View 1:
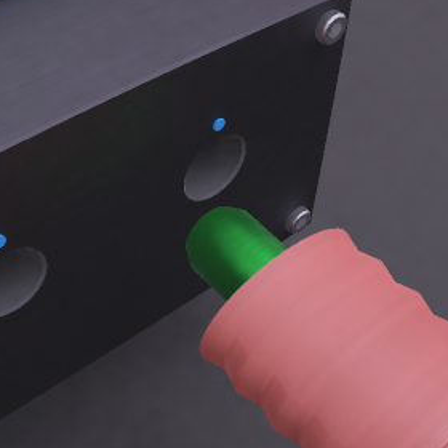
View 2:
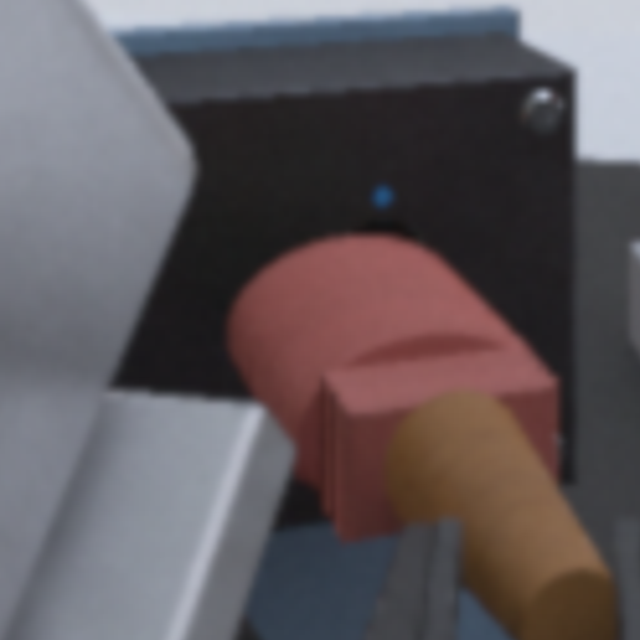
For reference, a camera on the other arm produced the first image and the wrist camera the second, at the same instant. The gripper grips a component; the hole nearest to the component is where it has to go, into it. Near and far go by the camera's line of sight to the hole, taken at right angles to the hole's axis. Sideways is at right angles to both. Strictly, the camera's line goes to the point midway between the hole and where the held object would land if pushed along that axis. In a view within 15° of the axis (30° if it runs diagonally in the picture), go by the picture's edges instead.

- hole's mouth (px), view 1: (215, 167)
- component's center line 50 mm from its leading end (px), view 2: (438, 442)
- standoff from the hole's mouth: 11.2 mm
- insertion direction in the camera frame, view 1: [-0.65, -0.58, 0.50]

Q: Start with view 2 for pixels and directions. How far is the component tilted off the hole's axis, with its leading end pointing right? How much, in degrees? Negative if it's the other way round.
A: 0
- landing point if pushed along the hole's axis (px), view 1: (161, 186)
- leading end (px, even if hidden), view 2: (320, 282)
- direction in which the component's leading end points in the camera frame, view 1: [-0.65, -0.58, 0.49]
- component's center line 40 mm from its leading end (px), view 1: (418, 423)
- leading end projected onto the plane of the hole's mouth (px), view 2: (301, 256)
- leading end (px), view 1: (209, 230)

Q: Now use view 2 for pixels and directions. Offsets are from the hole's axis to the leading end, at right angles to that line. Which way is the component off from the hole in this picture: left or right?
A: left

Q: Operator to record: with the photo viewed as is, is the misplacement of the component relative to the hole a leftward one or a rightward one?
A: Leftward

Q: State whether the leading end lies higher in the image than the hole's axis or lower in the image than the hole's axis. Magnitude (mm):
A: higher, 2.5 mm
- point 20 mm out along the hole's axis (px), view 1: (303, 244)

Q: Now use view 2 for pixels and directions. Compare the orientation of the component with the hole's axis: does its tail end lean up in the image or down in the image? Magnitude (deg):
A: 0°
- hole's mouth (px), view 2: (382, 267)

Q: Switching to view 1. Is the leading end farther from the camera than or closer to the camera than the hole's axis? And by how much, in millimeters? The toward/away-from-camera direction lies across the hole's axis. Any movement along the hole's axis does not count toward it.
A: closer, 7.8 mm

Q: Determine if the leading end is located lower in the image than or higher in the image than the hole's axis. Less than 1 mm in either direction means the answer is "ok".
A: lower

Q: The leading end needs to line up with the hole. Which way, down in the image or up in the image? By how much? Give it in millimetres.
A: up, 7.6 mm
